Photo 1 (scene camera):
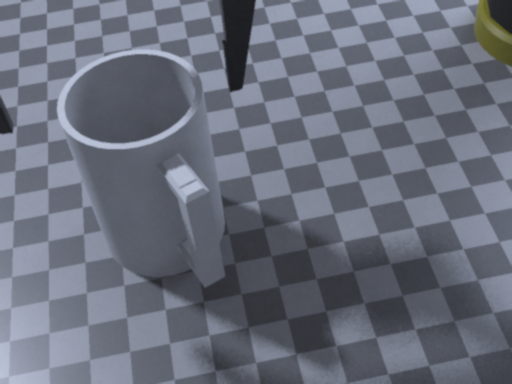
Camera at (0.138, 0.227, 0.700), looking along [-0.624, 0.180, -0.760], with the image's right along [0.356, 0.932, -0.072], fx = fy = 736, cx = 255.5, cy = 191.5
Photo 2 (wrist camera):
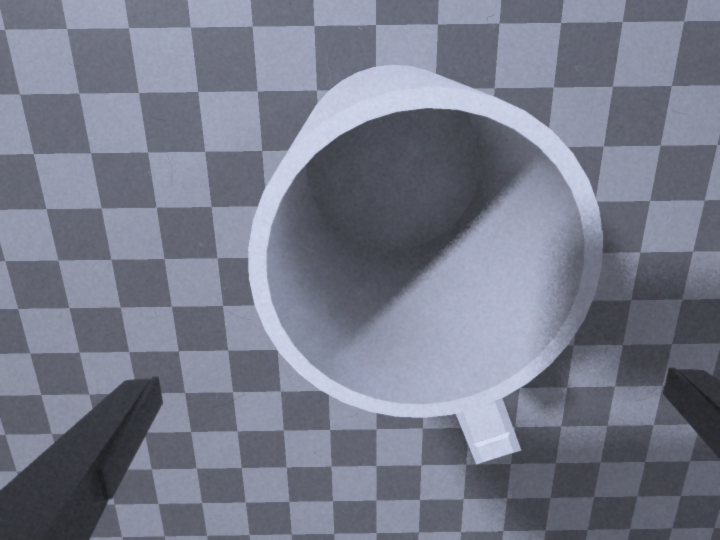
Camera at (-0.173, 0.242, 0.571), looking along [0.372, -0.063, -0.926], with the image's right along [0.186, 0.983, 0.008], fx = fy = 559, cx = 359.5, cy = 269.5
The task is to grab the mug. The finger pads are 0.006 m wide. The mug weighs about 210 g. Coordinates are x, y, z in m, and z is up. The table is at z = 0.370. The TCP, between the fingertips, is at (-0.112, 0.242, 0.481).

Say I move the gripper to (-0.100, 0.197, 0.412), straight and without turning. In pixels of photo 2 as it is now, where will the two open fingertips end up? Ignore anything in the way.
(105, 318) and (409, 313)

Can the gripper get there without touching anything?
No

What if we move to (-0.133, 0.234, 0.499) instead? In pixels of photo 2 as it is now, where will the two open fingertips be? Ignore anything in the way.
(23, 347) and (676, 336)
